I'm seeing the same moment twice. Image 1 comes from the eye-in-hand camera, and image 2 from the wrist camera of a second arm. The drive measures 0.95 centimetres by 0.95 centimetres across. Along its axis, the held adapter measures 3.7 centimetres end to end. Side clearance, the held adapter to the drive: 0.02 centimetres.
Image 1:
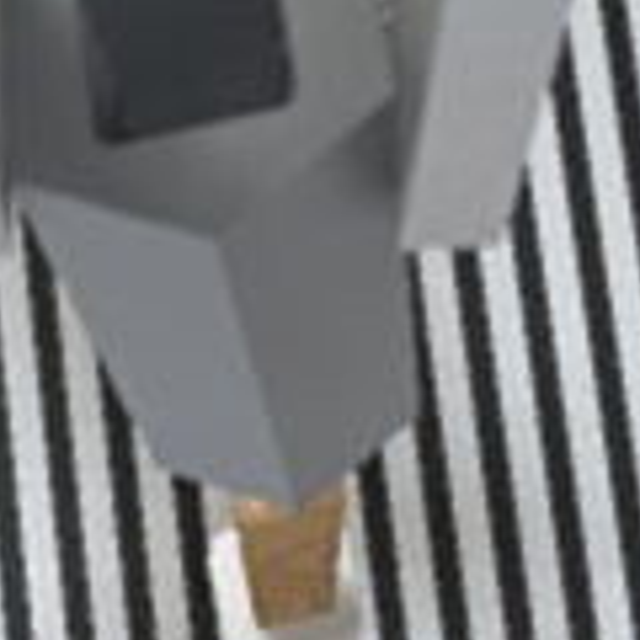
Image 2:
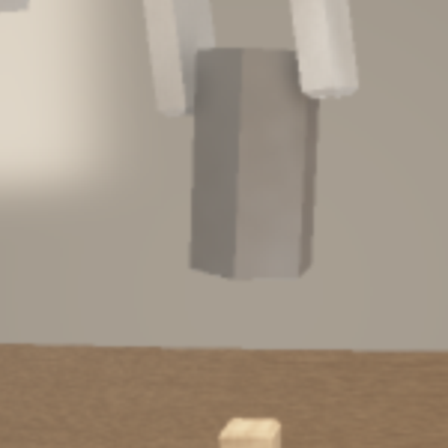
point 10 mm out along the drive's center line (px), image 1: (282, 421)

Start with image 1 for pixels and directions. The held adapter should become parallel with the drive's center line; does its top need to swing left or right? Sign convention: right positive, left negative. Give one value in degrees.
6.1

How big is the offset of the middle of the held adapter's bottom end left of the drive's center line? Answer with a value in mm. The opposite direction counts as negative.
0

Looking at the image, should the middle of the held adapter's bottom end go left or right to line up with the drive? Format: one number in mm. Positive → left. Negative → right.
0
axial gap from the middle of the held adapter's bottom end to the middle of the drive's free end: 27 mm
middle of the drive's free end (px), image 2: (249, 424)
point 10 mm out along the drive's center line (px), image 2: (247, 368)

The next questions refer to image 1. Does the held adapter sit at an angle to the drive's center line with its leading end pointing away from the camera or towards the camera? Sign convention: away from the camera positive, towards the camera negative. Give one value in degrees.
-4.0

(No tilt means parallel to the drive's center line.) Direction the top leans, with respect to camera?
Away from the camera.
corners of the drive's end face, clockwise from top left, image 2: (232, 418), (275, 418), (268, 430), (222, 430)

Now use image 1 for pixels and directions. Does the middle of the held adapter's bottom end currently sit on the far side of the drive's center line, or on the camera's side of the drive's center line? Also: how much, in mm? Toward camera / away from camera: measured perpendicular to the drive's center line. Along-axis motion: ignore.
camera's side, 2 mm
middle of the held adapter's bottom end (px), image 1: (276, 373)
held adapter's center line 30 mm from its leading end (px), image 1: (206, 122)
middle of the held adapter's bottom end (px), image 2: (251, 269)

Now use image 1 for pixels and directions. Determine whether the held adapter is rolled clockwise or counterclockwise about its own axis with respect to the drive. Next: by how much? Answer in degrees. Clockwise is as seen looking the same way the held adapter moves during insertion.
clockwise, 4.2°
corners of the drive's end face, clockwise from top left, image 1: (230, 429), (317, 408), (337, 493), (250, 513)
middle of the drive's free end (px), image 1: (283, 461)
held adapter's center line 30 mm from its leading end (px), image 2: (258, 93)
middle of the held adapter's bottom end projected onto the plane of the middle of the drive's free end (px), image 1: (280, 488)
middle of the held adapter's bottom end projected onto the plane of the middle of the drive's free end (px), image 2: (257, 421)

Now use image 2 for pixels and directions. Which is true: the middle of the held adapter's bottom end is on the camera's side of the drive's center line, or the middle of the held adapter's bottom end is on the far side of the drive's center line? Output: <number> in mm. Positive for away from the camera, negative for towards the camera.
2

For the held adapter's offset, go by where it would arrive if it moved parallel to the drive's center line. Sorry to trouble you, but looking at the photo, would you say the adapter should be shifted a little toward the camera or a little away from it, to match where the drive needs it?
toward
